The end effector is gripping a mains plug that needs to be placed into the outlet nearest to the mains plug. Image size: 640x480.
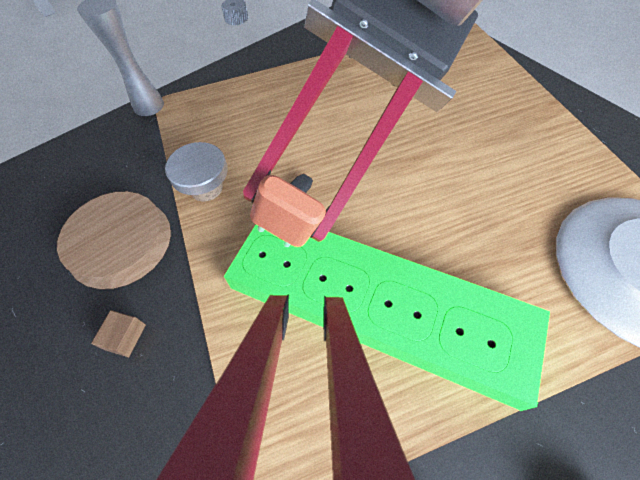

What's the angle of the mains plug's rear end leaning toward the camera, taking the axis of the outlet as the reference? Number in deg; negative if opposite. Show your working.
Leading end at (273, 236)
50 mm back along its center line: (291, 201)
If it were straight, that would be at (260, 188)
The difference has a component of 17.3 px toward the camera
At about 1.52 px/mm, that's 17.3 / 1.52 = 11.4 mm
Its rear end leans asin(11.4 / 50) = 13° that way, so its leading end points away from the camera
Final answer: 13
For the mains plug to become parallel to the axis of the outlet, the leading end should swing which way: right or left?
right
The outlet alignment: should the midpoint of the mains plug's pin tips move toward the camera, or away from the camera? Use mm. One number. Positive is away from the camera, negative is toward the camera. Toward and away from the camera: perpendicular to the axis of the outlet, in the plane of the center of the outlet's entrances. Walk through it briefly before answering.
Leading end at (273, 236), outlet at (274, 259)
Gap along the axis ≈ 23.0 mm
Pushed straight in, it lands at (278, 253)
Its miss has a component of 4.6 px away from the camera
Scale that way ≈ 1.27 px/mm
Offset = 4.6 / 1.27 = 3.6 mm
Final answer: -3.6
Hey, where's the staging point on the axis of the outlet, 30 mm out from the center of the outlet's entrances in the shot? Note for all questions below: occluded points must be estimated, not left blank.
(268, 237)
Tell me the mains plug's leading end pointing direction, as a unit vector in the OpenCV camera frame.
[-0.29, 0.36, 0.89]
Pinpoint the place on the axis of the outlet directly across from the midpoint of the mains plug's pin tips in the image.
(269, 242)
